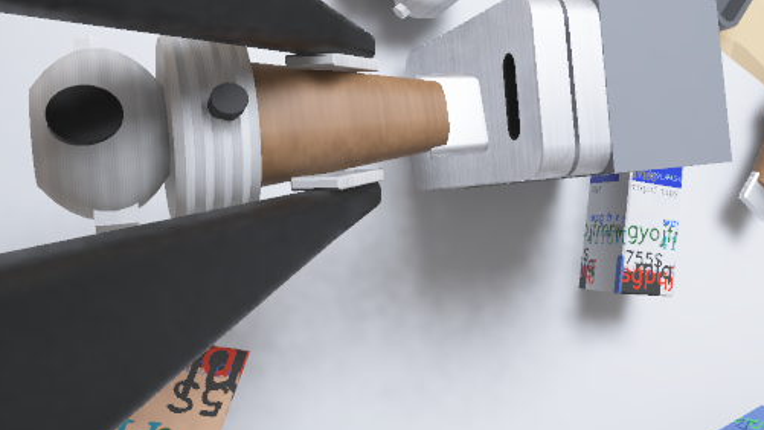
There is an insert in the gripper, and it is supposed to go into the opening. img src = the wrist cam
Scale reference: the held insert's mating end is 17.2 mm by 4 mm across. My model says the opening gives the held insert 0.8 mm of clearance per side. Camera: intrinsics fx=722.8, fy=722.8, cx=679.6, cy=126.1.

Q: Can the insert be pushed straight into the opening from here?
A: No. Roll the insert 8° clockwise, as seen from its tail end. Move the insert 3.3 mm up in the image and 2.3 mm away from the camera. Then guide it straight in.
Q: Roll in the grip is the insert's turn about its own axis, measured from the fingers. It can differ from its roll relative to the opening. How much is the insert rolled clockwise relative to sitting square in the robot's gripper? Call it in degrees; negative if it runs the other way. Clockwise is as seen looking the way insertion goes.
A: -14
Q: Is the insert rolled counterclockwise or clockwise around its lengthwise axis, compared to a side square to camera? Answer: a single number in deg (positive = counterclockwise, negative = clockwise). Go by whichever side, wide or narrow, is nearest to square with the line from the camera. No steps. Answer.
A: 13
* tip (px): (479, 112)
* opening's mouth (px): (511, 96)
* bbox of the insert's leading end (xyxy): [470, 73, 489, 151]
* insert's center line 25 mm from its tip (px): (354, 119)
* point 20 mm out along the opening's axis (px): (420, 98)
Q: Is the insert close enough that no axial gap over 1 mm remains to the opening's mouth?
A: no
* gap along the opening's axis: 8.4 mm
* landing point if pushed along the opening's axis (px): (516, 111)
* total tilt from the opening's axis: 2°
